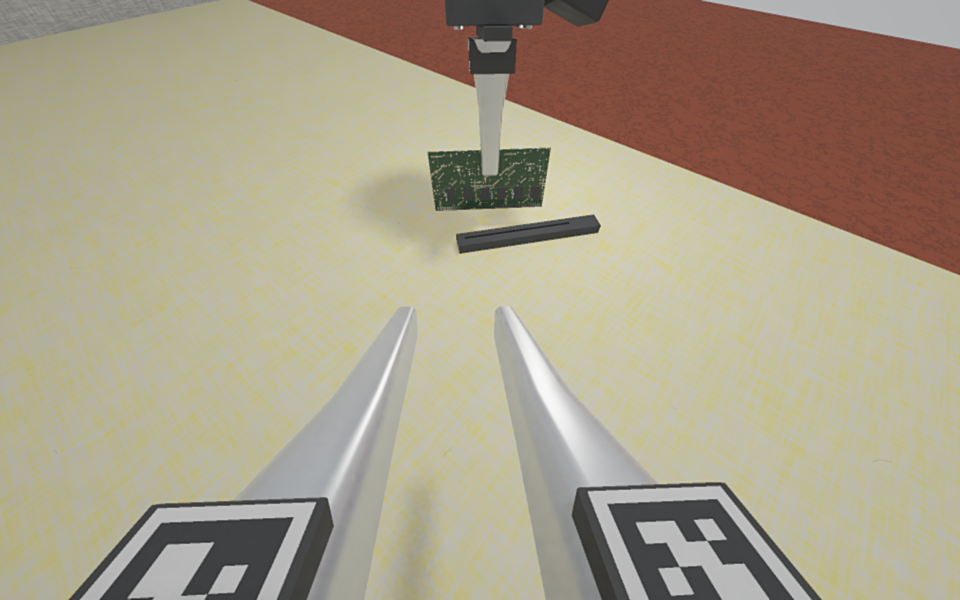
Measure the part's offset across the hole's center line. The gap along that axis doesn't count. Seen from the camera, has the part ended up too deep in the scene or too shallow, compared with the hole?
Too deep
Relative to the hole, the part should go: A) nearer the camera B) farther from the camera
A
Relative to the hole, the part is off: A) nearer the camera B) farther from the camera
B
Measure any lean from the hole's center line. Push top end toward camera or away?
toward
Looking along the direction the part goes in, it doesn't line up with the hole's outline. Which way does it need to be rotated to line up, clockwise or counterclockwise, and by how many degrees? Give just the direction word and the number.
counterclockwise 10
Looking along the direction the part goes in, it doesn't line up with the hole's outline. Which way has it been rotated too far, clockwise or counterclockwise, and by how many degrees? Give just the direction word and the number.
clockwise 10
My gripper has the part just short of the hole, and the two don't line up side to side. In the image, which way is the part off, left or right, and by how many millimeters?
Left, 26.8 mm
